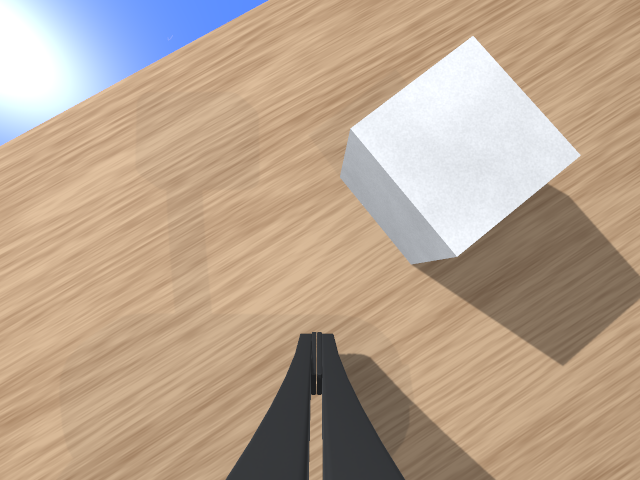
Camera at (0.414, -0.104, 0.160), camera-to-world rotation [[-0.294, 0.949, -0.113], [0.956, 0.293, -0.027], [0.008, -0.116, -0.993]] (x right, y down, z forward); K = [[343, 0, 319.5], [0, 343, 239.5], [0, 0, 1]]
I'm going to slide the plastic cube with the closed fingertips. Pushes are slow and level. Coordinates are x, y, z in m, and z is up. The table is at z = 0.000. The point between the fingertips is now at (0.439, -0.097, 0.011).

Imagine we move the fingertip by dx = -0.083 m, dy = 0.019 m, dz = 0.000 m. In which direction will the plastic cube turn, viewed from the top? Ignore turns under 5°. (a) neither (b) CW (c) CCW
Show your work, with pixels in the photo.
The push goes from (316, 341) to (411, 172).
In the photo, it goes mostly up.
The center of mass is at (437, 168). Projected to the push's height, it's at (424, 179).
The push's line passes left of the center of mass.
Pushing up, left of the center of mass, turns it clockwise.
Answer: b
